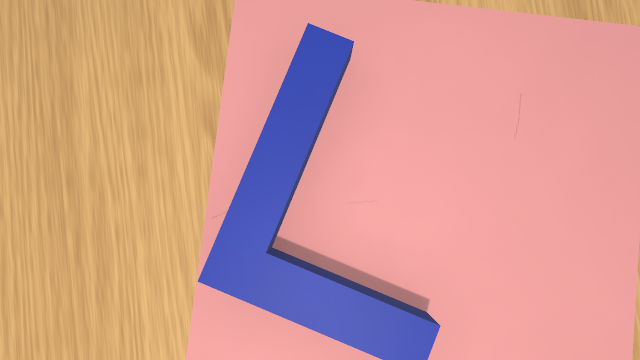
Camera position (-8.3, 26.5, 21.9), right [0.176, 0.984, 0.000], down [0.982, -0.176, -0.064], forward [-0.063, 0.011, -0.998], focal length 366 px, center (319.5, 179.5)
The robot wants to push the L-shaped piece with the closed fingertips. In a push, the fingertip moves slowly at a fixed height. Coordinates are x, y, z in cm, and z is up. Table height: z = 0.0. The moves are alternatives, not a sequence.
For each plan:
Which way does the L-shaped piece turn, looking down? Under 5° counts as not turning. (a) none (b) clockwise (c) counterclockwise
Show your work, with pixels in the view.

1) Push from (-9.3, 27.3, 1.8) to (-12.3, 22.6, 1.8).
Center of mass: (303, 218)
Path: (331, 181) to (238, 143)
Looking along the push, its line passes 2.4 cm right of the center of mass.
Pushing on the right turns it counterclockwise.
Answer: c

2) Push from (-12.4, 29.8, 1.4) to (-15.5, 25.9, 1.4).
Center of mass: (303, 218)
Path: (364, 121) to (286, 79)
Looking along the push, its line passes 6.4 cm right of the center of mass.
Pushing on the right turns it counterclockwise.
Answer: c

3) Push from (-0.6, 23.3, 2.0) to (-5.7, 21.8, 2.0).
Center of mass: (303, 218)
Path: (285, 358) to (241, 266)
Looking along the push, its line passes 4.1 cm left of the center of mass.
Pushing on the left turns it clockwise.
Answer: b
